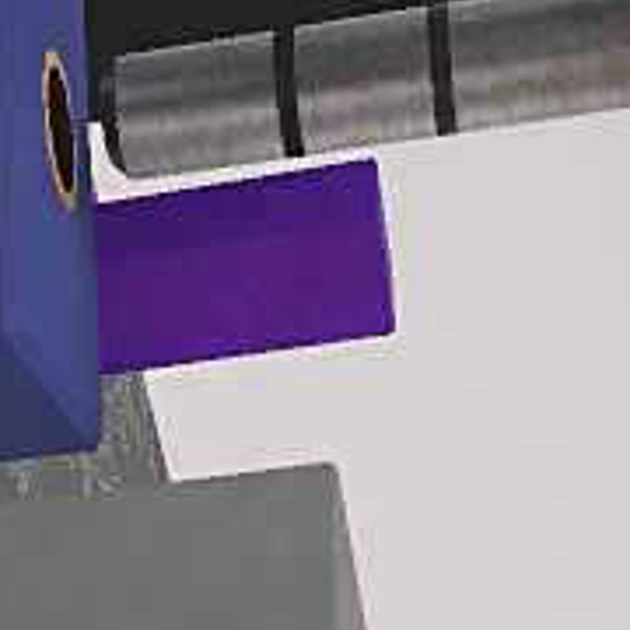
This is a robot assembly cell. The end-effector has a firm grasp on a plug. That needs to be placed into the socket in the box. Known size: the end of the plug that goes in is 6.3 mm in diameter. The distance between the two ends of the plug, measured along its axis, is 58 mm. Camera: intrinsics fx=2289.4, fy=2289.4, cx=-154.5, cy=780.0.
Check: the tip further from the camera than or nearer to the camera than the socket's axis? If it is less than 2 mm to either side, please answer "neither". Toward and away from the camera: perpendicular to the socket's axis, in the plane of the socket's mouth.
neither
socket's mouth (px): [60, 129]
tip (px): [108, 121]
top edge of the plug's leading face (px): [103, 78]
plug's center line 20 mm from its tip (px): [504, 60]
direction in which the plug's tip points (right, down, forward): [-0.95, 0.07, 0.30]
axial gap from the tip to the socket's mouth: 2.6 mm
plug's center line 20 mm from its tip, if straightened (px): [504, 59]
